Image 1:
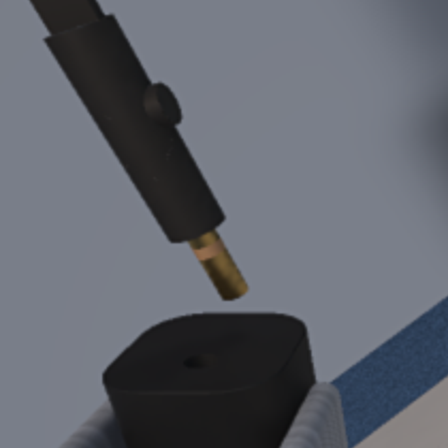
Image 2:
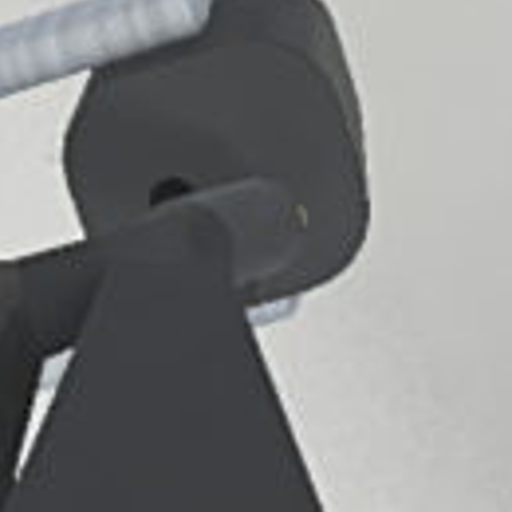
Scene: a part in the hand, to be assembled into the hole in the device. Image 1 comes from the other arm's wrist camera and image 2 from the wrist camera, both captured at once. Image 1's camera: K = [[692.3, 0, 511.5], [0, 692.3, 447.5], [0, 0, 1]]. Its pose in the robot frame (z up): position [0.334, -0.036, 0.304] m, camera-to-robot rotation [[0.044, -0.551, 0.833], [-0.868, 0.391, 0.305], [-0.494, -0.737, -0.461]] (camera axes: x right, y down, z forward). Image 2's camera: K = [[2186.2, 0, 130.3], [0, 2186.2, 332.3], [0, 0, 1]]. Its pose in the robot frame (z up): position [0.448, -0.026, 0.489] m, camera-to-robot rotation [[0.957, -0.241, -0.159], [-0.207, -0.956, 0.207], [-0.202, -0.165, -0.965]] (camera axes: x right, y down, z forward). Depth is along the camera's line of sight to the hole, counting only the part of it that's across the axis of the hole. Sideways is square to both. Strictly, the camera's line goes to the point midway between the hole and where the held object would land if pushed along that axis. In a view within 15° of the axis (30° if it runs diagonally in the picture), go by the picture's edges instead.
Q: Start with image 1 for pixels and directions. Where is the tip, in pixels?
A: (235, 293)
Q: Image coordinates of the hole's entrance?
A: (201, 360)
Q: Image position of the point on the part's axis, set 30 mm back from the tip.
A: (110, 81)
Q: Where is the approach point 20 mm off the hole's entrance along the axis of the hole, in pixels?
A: (161, 219)
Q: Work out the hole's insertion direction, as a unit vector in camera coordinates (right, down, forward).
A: [0.00, 0.83, 0.56]
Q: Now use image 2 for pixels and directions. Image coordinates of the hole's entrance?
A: (173, 201)
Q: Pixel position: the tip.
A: (283, 218)
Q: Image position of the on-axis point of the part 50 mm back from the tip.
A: (130, 272)
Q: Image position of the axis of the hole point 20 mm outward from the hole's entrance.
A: (159, 265)
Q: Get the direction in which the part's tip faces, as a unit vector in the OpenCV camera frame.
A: [0.28, -0.13, 0.95]
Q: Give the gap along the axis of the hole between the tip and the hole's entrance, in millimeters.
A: 6.1 mm
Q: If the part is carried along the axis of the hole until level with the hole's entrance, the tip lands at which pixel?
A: (284, 199)
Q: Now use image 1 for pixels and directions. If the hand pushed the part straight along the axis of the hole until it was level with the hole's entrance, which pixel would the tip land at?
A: (244, 331)
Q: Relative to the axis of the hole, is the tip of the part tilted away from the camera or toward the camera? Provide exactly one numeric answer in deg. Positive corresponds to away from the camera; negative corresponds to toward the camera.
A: 1
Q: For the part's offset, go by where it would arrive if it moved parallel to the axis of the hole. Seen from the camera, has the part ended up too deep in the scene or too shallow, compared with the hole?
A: Too deep
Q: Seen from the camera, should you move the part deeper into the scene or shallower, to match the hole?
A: Shallower
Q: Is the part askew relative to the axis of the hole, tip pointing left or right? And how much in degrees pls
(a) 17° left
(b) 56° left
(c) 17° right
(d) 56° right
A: c
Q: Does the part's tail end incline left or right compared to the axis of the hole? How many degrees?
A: Left, 17°
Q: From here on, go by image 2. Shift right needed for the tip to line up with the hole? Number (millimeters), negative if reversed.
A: -10.4
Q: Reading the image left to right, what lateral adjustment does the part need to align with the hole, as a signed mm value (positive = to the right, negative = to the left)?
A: -10.4 mm
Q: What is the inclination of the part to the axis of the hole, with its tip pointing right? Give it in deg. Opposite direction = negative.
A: 13
